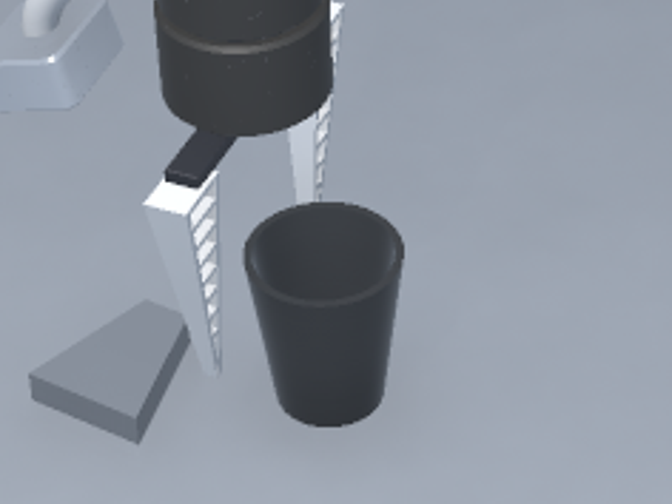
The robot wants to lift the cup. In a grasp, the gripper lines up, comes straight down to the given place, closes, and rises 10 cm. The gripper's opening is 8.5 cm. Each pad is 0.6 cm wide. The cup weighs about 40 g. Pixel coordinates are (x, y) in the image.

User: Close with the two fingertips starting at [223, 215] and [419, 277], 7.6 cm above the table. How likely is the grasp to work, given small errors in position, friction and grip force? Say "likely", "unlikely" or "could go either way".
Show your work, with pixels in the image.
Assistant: Way in: clear.
Between the pads: nothing. They close 0.4 cm short of it.
Answer: unlikely
